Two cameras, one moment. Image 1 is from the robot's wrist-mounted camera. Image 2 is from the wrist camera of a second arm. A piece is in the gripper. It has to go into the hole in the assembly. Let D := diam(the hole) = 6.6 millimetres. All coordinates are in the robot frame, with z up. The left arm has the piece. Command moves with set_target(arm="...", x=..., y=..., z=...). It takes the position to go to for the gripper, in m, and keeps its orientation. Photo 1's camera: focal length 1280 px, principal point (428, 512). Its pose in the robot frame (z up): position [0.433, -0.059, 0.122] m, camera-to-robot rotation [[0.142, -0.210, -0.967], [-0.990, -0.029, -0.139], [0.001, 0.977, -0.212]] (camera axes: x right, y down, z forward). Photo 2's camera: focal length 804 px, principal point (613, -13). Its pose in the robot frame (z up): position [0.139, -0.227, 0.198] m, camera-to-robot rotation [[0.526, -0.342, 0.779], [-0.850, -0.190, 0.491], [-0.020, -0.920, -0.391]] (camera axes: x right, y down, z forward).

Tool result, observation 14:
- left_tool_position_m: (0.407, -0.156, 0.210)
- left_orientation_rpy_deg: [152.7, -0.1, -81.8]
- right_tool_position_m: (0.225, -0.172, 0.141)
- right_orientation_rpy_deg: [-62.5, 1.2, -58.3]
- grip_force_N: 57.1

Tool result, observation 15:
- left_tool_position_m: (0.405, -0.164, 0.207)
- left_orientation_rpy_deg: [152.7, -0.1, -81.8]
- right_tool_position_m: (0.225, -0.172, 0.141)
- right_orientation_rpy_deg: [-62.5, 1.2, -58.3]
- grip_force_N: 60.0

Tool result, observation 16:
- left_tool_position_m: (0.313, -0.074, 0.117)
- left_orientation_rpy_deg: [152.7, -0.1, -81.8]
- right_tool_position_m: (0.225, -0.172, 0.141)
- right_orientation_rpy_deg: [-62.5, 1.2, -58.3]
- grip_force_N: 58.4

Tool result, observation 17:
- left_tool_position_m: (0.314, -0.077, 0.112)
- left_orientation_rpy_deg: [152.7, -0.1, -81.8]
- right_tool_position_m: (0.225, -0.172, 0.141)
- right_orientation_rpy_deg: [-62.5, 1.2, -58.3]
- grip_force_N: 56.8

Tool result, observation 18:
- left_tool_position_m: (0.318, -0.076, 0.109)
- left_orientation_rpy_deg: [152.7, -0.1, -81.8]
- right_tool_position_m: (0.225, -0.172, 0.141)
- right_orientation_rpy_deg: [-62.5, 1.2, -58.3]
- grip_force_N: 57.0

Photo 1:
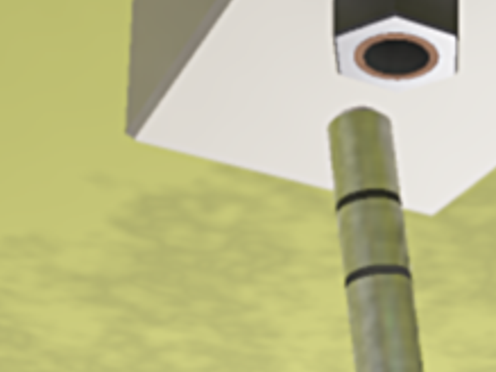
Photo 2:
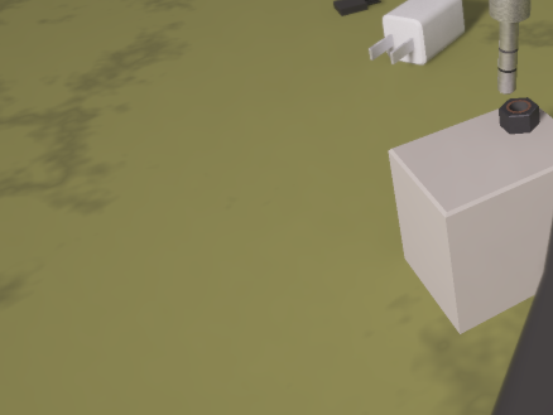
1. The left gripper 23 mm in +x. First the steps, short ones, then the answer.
Now at (0.318, -0.076, 0.109)
Move by (0.023, 0.000, 0.000)
x: 0.318 + 0.023 = 0.341
y: -0.076 + 0.000 = -0.076
z: 0.109 + 0.000 = 0.109
Final answer: set_target(arm="left", x=0.341, y=-0.076, z=0.109)
